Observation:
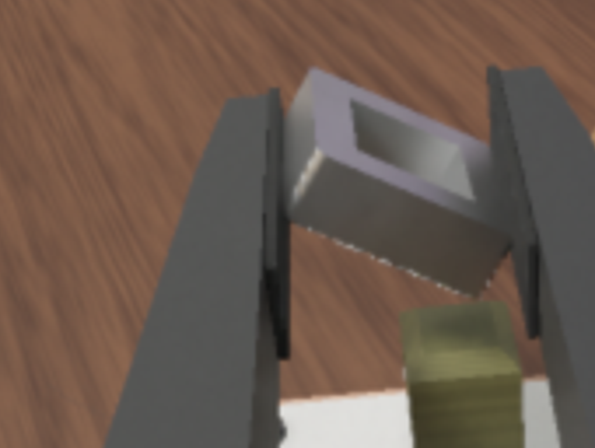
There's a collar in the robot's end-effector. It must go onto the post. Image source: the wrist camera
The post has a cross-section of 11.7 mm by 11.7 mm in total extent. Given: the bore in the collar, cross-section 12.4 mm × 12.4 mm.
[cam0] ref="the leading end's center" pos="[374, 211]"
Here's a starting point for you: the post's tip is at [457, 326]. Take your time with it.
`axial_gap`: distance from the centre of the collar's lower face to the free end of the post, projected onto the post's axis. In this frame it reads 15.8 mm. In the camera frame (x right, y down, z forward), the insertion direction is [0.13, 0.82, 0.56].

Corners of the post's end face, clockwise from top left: [417, 307], [489, 300], [499, 346], [423, 354]
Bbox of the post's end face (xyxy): [417, 300, 499, 354]
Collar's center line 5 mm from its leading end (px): [398, 170]
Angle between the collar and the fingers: 97 deg
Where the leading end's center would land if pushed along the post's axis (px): [387, 335]
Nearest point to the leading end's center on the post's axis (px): [448, 202]
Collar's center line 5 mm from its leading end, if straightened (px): [370, 169]
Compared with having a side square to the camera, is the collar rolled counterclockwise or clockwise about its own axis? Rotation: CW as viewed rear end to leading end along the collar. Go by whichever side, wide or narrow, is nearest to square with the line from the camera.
Counterclockwise
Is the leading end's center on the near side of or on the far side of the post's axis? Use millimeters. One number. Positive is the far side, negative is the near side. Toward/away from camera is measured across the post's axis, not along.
-0.5
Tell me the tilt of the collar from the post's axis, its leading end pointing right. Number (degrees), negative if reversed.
-32
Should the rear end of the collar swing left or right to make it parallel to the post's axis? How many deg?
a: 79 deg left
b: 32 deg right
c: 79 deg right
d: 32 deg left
d
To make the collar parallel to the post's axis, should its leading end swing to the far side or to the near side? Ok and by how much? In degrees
Far side, 9 deg
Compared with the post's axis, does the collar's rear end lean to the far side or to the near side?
Far side
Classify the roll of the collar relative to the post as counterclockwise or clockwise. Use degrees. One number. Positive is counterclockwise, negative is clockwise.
-1
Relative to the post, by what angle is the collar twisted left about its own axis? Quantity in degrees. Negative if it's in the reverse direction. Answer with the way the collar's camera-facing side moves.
+1
